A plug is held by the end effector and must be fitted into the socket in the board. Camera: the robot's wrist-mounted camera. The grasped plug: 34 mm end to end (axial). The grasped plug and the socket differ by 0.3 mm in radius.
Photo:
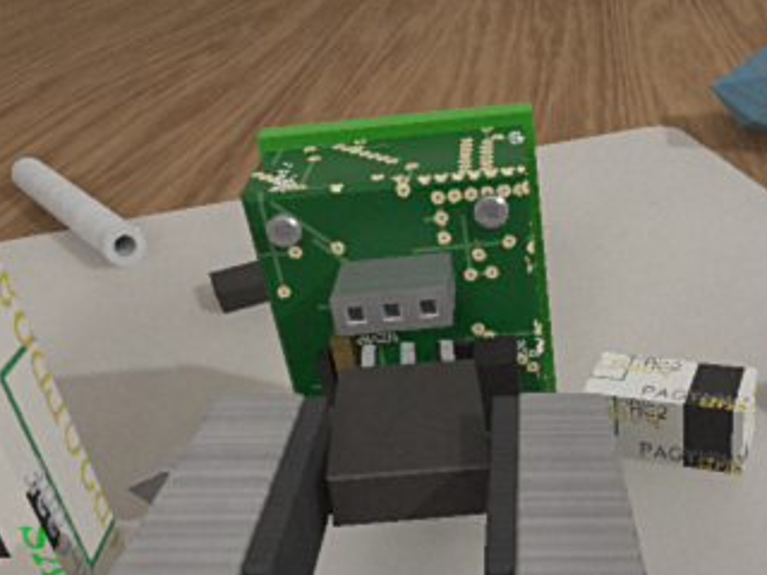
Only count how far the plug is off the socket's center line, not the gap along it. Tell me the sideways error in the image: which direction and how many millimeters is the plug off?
Right, 3 mm
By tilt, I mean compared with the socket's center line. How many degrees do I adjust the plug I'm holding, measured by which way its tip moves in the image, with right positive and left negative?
4°
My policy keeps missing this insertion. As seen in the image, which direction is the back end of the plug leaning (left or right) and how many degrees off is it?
Right, 4 degrees
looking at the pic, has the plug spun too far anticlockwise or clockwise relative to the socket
clockwise
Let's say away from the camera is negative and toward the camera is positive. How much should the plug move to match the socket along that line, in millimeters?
+1 mm
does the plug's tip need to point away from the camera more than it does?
no
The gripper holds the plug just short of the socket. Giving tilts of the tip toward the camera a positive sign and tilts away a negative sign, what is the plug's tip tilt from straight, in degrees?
-6°
